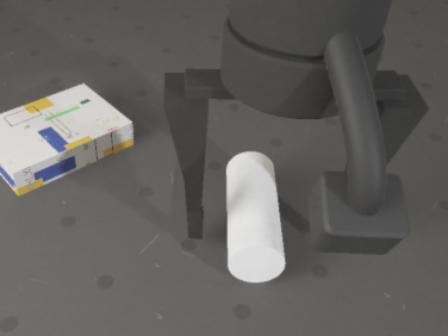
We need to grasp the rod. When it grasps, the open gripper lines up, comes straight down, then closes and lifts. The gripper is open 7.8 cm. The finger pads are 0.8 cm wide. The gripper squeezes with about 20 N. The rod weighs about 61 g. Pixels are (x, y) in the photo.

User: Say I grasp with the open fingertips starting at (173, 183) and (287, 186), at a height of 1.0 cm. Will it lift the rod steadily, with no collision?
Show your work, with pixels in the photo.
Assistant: Way in: clear.
The fingers overlap it by 2.2 cm from their tips.
Width at the pads: 3.2 cm
Once gripped, the pads press on it about 5° from head-on.
Weight: about 61 g
Center of mass: (252, 213), 3.3 cm horizontally from the middle of where it's gripped
The pads can hold that.
Answer: Yes
